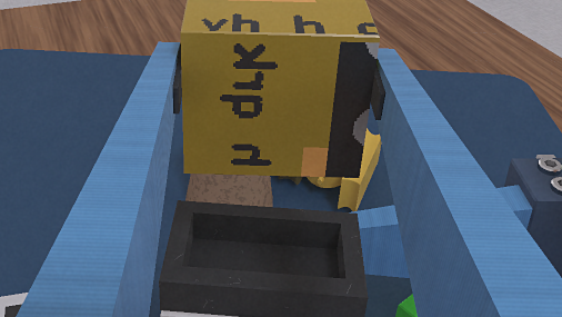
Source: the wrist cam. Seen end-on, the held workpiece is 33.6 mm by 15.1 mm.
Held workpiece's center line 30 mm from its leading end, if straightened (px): (279, 17)
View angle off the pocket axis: 45.0°
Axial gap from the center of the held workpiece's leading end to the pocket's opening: 27.3 mm
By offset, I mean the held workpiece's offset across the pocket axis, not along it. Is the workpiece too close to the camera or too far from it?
Too close
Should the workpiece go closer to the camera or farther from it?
Farther
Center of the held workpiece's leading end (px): (270, 152)
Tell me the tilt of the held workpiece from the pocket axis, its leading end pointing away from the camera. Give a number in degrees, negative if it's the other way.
0.0
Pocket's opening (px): (264, 243)
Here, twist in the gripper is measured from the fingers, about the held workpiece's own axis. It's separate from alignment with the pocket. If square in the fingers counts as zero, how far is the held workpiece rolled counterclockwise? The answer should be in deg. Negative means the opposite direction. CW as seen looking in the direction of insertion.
0.0
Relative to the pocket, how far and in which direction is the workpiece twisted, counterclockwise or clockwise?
It's twisted 3.5° counterclockwise.
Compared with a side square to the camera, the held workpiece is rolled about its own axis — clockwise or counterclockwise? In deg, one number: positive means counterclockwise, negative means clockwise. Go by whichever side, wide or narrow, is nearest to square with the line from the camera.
3.8
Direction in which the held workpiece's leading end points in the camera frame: [-0.02, 0.87, 0.50]
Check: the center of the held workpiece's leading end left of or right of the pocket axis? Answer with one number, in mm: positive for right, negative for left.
-0.2
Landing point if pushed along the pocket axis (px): (263, 250)
